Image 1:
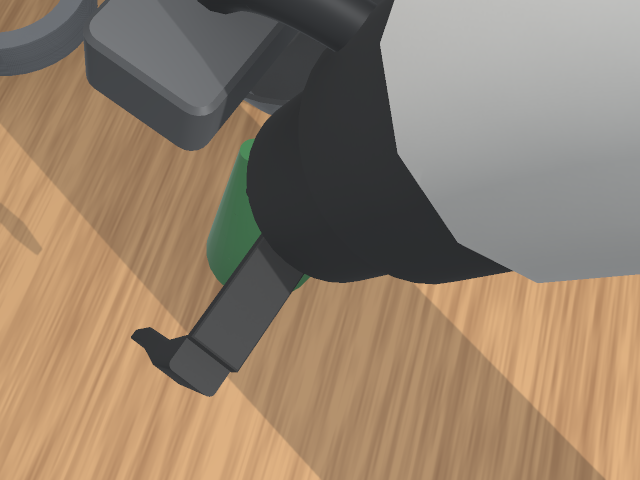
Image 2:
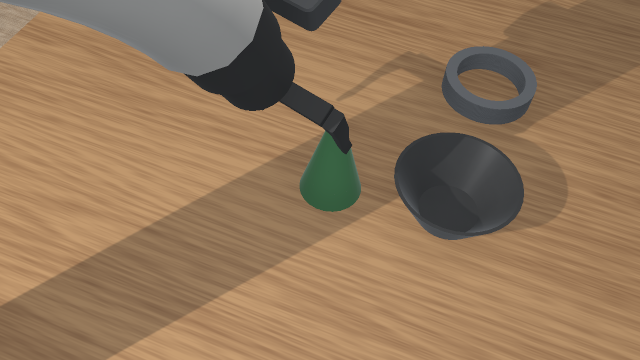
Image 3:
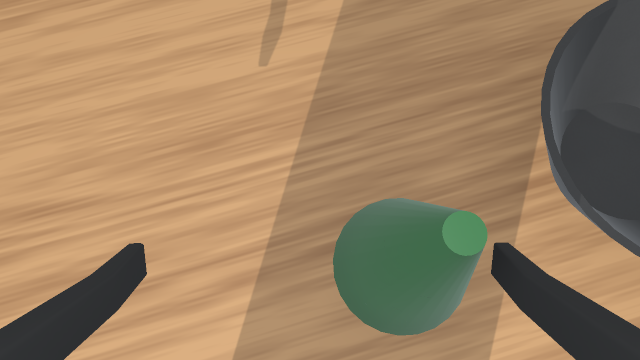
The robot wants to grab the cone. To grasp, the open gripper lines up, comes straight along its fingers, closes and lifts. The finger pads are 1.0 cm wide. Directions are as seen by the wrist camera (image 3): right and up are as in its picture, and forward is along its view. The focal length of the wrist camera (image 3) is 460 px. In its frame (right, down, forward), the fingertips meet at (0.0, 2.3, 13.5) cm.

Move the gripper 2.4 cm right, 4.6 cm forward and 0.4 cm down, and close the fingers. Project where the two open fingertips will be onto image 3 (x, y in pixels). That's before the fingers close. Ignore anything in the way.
(249, 250) and (508, 249)

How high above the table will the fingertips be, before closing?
2.8 cm

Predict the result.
It's held firmly, and lifts cleanly.

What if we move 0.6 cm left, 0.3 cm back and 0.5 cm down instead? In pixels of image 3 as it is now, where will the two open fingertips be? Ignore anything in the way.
(119, 279) and (474, 278)

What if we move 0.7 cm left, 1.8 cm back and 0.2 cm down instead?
(90, 279) and (489, 278)

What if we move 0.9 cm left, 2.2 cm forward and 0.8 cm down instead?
(144, 273) and (443, 272)

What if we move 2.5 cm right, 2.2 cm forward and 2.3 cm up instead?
(243, 180) and (542, 179)
